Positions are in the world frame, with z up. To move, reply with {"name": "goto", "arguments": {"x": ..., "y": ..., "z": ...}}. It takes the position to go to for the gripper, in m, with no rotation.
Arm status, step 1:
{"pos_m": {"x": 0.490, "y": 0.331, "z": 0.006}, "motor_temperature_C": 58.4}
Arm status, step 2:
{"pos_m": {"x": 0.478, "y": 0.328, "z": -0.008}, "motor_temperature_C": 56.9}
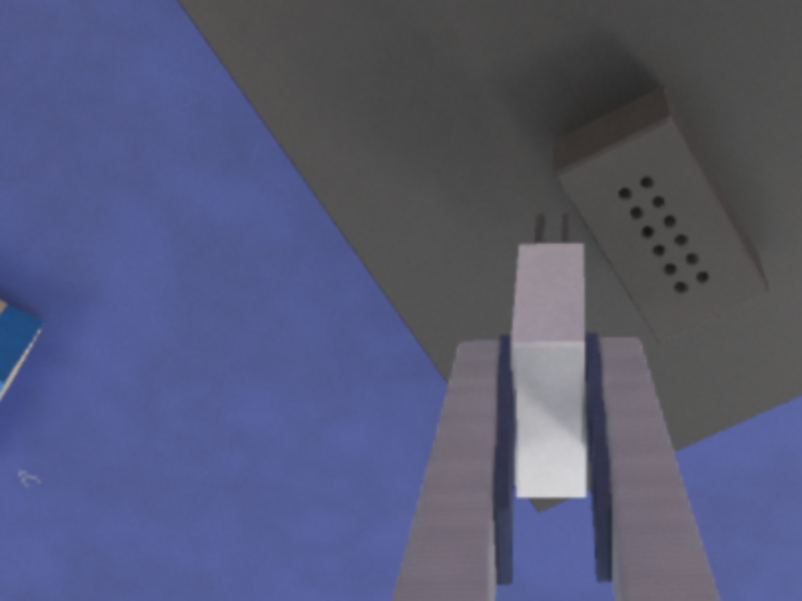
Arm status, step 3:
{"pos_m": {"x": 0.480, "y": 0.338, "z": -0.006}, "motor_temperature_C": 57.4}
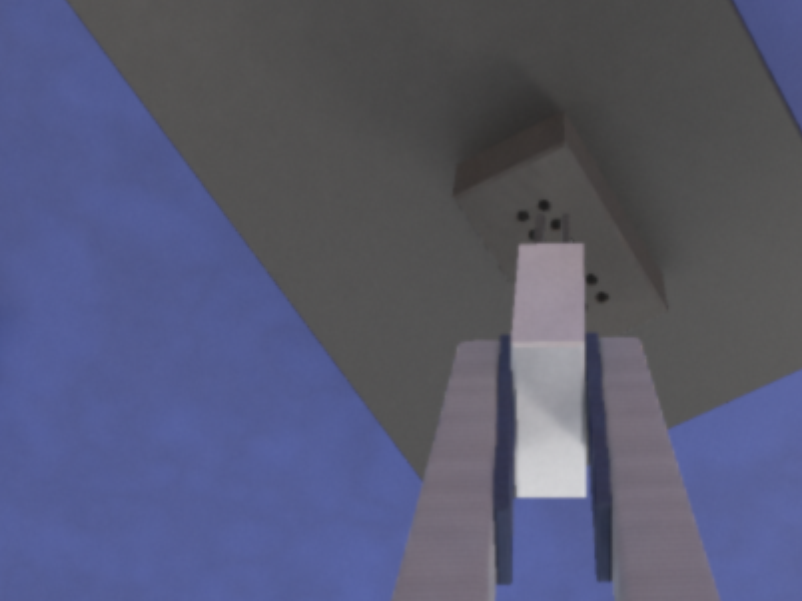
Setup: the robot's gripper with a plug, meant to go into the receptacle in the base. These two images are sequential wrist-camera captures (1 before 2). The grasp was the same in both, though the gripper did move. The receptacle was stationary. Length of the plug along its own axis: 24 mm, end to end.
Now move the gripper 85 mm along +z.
{"name": "goto", "arguments": {"x": 0.480, "y": 0.338, "z": 0.079}}
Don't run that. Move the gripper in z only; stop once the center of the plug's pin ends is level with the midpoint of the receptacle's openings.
{"name": "goto", "arguments": {"x": 0.480, "y": 0.338, "z": -0.009}}
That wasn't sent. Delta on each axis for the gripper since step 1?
{"x": -0.010, "y": 0.007, "z": -0.012}
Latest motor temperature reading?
57.4 C
